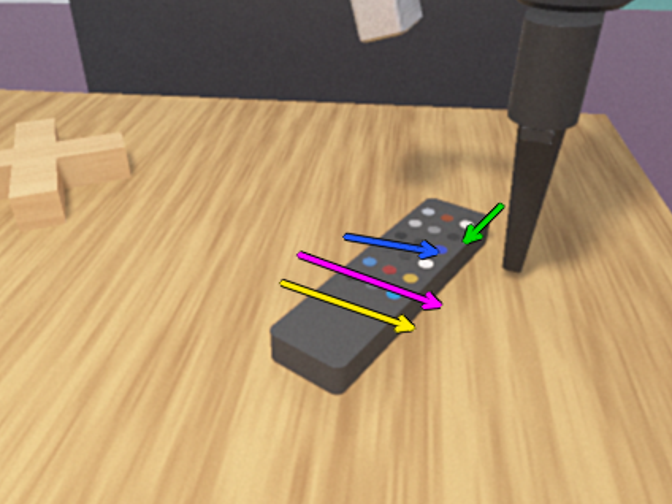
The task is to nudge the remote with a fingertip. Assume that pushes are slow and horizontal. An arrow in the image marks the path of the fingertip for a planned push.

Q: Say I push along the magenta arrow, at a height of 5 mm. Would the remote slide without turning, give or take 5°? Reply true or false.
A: false
